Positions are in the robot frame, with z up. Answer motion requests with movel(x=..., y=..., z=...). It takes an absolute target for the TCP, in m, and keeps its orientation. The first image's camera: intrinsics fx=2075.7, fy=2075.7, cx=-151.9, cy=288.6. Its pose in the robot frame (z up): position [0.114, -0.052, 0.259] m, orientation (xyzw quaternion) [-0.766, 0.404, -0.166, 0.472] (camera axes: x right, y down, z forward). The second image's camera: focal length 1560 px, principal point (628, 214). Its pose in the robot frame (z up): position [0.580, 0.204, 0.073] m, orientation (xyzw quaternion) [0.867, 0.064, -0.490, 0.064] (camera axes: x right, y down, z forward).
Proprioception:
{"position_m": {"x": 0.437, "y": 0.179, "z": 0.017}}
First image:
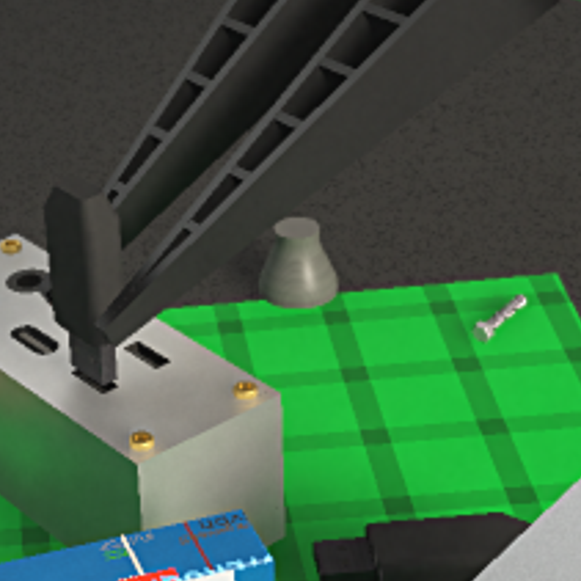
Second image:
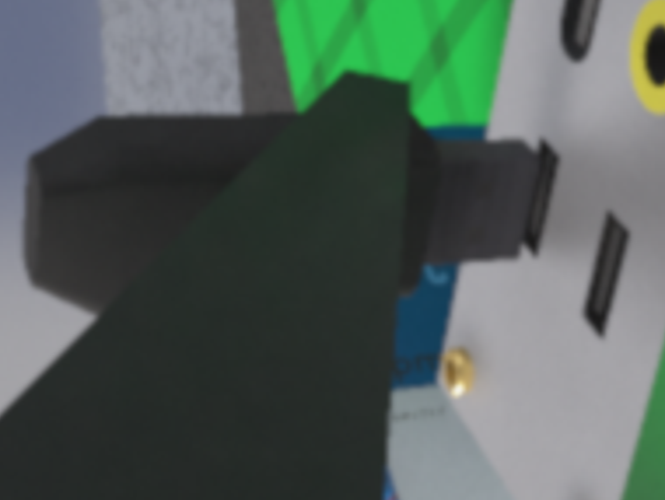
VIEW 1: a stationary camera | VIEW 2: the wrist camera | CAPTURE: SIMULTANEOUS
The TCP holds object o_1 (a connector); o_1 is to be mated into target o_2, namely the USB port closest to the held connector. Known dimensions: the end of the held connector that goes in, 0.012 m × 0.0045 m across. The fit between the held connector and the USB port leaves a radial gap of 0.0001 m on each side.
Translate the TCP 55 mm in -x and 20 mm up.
movel(x=0.382, y=0.179, z=0.037)
